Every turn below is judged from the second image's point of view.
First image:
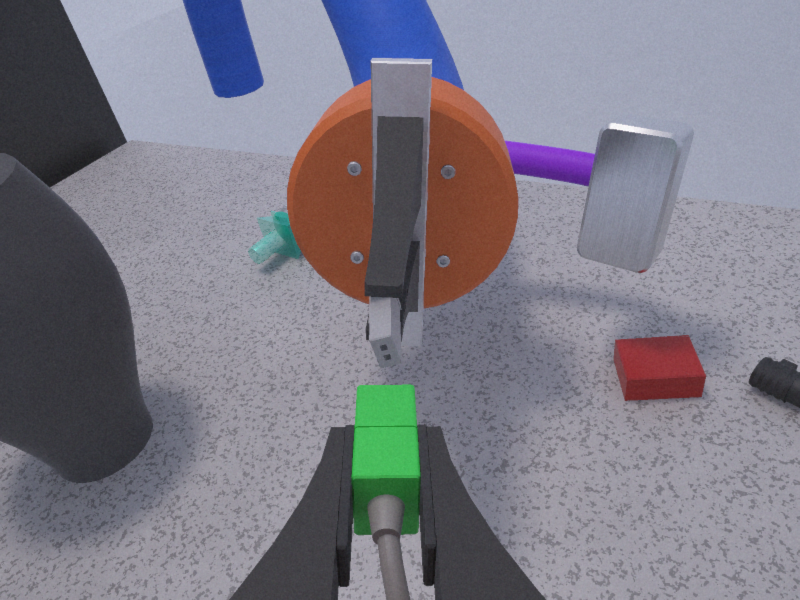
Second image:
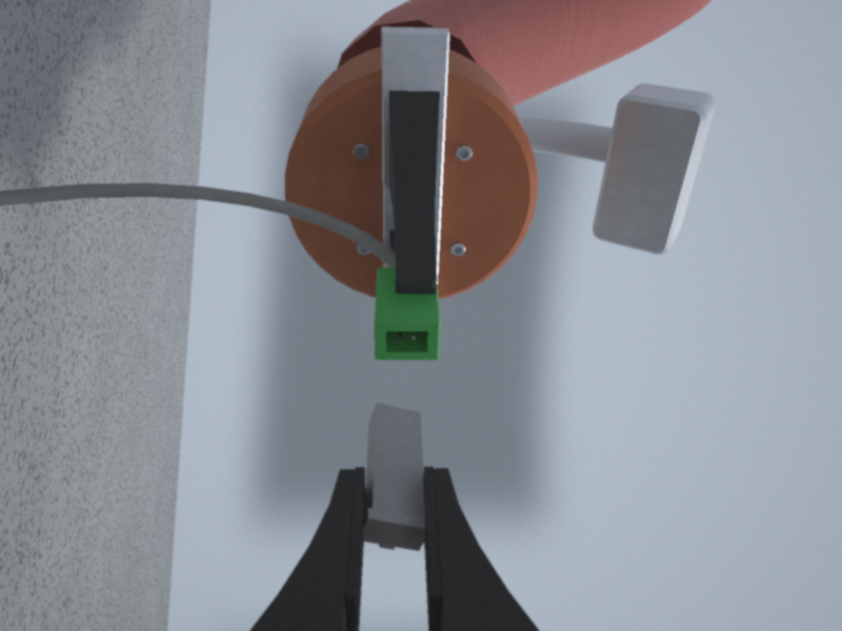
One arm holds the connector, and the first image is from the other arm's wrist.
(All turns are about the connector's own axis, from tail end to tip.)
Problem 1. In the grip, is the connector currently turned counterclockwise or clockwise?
Clockwise
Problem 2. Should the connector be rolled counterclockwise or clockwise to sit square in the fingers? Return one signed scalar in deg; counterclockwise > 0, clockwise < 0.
+17
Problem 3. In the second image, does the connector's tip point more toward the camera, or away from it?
Away
